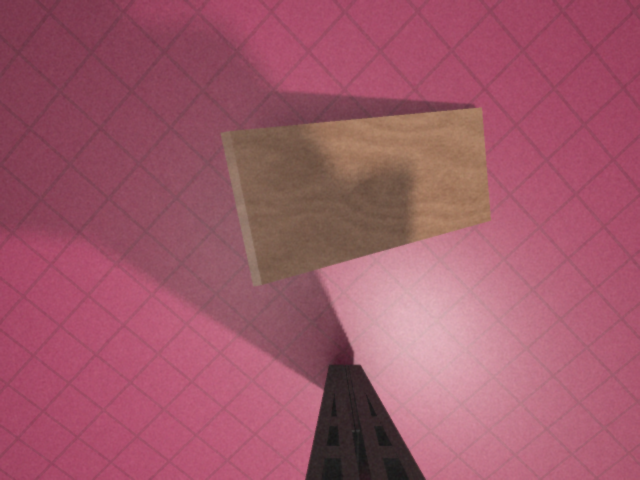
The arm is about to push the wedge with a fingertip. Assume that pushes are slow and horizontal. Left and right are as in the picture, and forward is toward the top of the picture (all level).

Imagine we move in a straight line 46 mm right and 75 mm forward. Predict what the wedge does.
It slides, and turns counterclockwise by about 25° (seen from above).

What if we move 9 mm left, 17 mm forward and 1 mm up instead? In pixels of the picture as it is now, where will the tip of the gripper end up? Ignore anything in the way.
[316, 339]

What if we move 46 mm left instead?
[207, 385]
